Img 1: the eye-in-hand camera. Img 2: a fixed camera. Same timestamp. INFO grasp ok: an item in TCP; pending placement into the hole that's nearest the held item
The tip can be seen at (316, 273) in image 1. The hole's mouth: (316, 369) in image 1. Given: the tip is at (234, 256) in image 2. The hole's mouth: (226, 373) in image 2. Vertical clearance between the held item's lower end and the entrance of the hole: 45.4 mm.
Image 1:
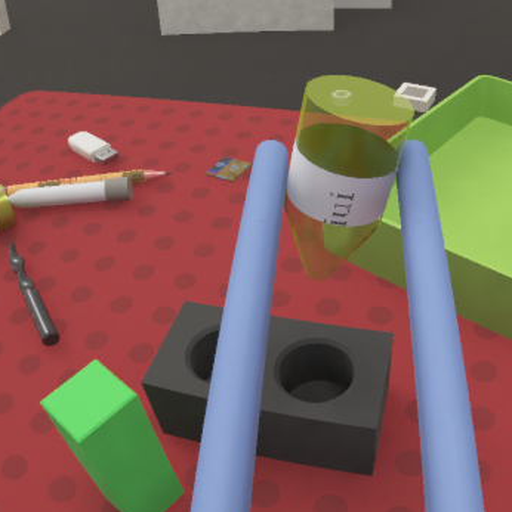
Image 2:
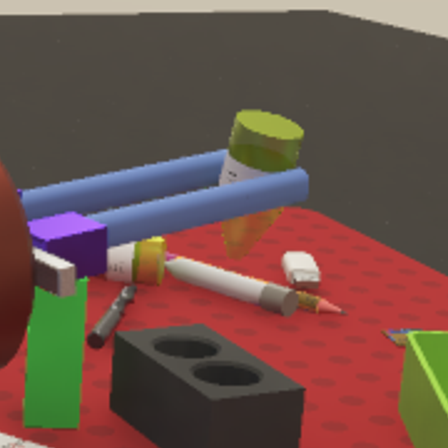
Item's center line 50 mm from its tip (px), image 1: (359, 101)
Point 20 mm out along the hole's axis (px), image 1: (313, 328)
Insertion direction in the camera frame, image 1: [0.00, 0.84, 0.54]
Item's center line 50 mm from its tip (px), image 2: (269, 126)
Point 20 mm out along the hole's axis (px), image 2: (231, 321)
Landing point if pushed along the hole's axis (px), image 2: (223, 376)
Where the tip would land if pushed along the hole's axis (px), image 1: (322, 377)

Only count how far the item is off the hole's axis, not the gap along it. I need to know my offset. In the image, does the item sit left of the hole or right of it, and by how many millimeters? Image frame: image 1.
Right of it, 2 mm

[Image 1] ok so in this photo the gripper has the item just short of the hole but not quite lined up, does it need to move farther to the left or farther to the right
farther to the left

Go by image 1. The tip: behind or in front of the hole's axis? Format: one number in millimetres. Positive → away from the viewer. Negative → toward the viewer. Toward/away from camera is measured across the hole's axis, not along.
-3

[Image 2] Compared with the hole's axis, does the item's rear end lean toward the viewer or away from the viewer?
Toward

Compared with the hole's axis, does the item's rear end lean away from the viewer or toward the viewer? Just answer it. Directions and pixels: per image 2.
Toward

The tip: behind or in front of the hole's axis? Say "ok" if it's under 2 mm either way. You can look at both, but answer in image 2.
In front
